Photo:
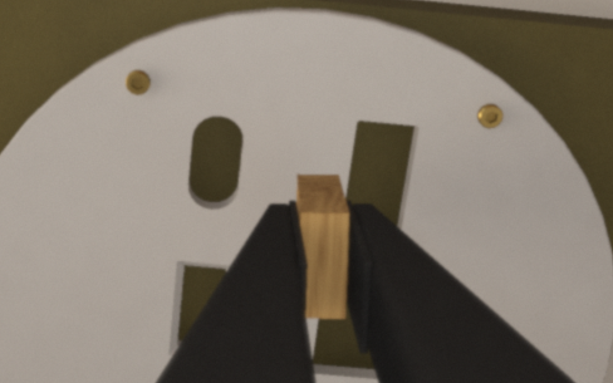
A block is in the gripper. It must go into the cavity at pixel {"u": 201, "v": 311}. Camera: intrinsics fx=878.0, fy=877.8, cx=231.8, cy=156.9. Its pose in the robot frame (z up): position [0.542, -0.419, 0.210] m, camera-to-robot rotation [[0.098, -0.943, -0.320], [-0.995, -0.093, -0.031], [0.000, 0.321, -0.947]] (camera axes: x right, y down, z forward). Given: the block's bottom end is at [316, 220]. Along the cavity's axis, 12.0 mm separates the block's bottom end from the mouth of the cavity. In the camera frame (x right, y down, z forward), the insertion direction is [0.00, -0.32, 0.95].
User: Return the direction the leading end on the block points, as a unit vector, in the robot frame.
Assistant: [-0.08, -0.06, -1.00]
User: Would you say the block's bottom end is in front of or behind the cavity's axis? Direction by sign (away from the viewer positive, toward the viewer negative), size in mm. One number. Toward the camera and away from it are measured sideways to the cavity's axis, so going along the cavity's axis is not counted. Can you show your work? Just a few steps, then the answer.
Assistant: Leading end at [316, 220], cavity at [201, 311]
Gap along the axis ≈ 12.0 mm
Pushed straight in, it lands at [311, 200]
Its miss has a component of 105.1 px toward the viewer
Scale that way ≈ 3.95 px/mm
Offset = 105.1 / 3.95 = 26.6 mm
=> -26.6
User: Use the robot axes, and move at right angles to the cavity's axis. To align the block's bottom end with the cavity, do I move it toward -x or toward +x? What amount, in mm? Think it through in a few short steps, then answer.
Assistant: Move to the right ≈ -26.9 mm, along [0.16, -0.99, 0.00]
Move away from the viewer ≈ 26.6 mm, along [-0.99, -0.16, 0.00]
x: -26.9 × 0.16 + 26.6 × -0.99 = -30.6 mm
=> -x, 30.6 mm
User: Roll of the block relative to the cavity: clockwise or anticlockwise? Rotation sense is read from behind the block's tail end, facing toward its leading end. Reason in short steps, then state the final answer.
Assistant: Across its leading end, its midline runs from [296, 220] to [337, 221]
Matched to the cavity, that would run from [296, 218] to [337, 222]
So it's rolled about 6° anticlockwise
=> anticlockwise
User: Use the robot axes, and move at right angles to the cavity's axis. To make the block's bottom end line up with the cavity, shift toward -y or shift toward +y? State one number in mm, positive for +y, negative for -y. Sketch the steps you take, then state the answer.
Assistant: Move to the right ≈ -26.9 mm, along [0.16, -0.99, 0.00]
Move away from the viewer ≈ 26.6 mm, along [-0.99, -0.16, 0.00]
y: -26.9 × -0.99 + 26.6 × -0.16 = 22.4 mm
=> 22.4
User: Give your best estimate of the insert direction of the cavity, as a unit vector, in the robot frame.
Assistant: [0.00, 0.00, -1.00]
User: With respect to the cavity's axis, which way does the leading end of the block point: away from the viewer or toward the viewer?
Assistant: away
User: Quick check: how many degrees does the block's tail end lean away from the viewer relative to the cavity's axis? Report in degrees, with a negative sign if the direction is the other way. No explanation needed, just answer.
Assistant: -5
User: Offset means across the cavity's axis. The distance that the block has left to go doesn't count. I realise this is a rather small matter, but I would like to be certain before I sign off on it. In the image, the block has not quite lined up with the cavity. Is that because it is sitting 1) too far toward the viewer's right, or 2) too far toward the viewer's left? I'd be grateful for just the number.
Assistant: 1
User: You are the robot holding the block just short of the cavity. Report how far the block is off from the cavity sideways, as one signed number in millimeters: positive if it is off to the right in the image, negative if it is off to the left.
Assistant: +26.9 mm
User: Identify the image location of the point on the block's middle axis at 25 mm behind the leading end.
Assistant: [322, 262]
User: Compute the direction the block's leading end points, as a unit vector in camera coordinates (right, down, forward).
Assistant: [0.05, -0.24, 0.97]
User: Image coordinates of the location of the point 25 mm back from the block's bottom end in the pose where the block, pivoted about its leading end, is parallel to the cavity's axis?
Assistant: [329, 273]
